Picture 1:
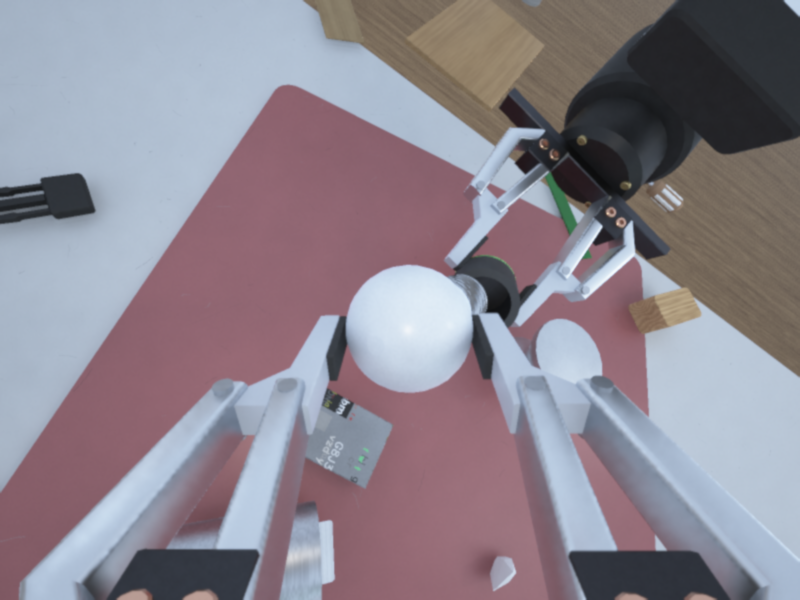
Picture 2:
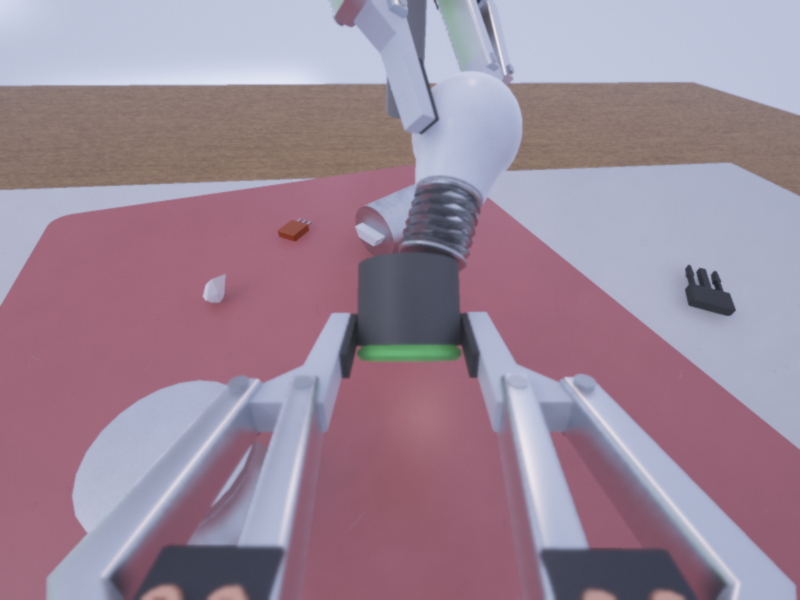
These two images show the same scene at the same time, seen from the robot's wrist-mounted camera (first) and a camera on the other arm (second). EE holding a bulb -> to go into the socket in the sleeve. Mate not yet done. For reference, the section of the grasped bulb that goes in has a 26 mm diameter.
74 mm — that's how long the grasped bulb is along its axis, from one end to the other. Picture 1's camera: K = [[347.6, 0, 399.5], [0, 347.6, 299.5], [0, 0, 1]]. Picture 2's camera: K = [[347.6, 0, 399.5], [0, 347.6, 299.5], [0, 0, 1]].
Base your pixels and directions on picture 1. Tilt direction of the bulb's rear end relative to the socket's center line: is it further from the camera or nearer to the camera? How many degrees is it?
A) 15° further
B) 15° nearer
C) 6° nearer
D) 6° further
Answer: C
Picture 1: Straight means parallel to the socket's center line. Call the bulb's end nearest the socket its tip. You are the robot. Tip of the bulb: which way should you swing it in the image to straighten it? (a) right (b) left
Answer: b
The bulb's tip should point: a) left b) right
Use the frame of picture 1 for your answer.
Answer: a
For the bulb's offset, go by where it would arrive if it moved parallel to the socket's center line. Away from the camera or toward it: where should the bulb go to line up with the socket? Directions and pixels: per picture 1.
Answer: Away from it
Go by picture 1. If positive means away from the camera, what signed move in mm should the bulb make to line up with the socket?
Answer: +1 mm
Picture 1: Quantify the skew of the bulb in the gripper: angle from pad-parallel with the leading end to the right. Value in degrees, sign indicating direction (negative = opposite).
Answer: 27
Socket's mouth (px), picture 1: (482, 303)
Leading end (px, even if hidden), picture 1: (461, 300)
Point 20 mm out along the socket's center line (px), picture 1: (480, 319)
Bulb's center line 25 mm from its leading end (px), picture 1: (440, 311)
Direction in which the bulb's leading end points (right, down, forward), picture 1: [0.48, -0.17, 0.86]
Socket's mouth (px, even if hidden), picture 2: (408, 266)
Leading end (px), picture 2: (431, 260)
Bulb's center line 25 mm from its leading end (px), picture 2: (448, 198)
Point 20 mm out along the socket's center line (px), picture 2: (407, 211)
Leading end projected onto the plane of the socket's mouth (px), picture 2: (431, 269)
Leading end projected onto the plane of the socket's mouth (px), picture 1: (461, 298)
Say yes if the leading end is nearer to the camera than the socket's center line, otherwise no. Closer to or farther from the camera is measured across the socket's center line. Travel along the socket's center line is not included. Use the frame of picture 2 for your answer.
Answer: No
